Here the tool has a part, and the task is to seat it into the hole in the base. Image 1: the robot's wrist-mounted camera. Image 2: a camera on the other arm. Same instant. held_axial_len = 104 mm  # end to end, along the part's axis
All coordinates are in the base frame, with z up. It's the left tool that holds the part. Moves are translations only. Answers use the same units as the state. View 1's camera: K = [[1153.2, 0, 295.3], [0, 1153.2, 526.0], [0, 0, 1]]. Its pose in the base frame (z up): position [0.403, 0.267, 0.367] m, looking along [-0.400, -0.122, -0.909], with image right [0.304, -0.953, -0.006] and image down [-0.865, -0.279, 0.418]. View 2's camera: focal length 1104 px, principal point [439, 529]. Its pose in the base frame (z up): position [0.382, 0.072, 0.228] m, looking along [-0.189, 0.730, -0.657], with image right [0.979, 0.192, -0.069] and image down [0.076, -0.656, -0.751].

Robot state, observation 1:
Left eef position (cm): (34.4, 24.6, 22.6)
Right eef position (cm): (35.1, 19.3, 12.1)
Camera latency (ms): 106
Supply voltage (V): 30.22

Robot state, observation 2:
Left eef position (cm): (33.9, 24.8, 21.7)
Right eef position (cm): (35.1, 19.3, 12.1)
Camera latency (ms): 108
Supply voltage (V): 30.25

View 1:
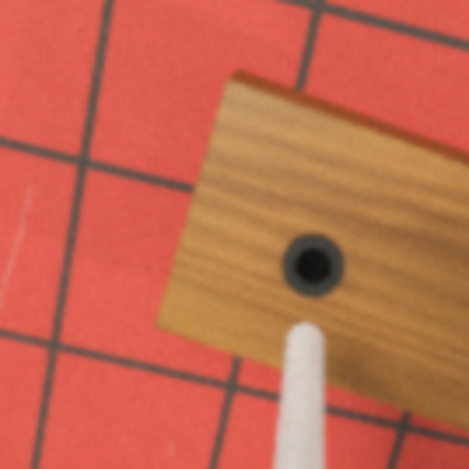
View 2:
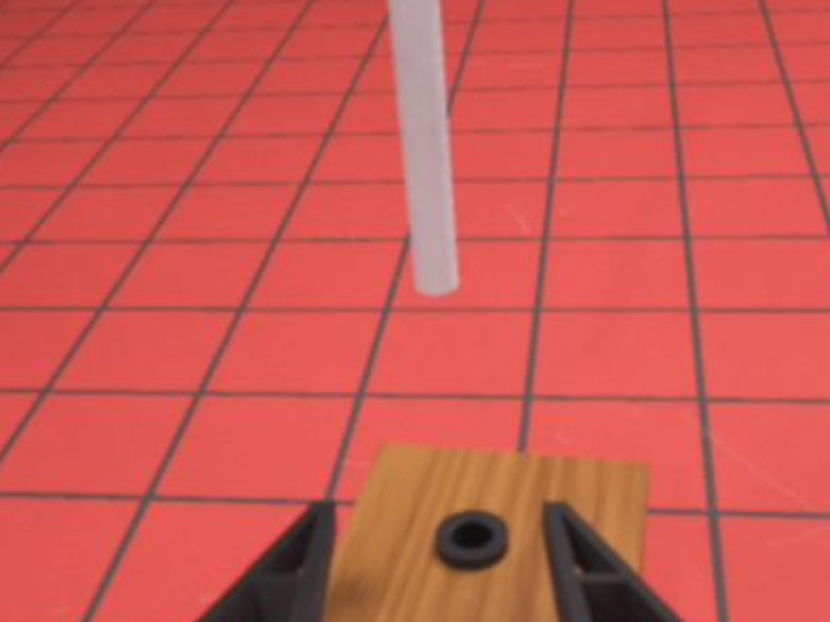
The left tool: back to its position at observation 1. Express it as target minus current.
(0.5, -0.2, 0.9)

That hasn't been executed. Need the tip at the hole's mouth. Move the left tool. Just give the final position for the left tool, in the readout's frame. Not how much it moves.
(34.3, 24.7, 15.8)

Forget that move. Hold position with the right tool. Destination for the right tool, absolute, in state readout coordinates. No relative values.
(35.1, 19.3, 12.1)
